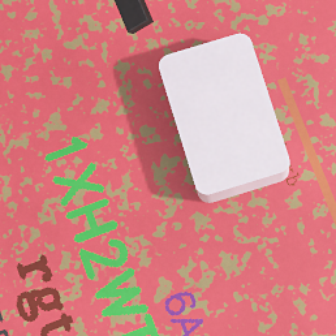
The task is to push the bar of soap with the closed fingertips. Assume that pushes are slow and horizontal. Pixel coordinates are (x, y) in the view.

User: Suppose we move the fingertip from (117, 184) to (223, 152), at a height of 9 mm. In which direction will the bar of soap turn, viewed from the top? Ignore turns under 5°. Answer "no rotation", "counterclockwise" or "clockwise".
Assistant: counterclockwise
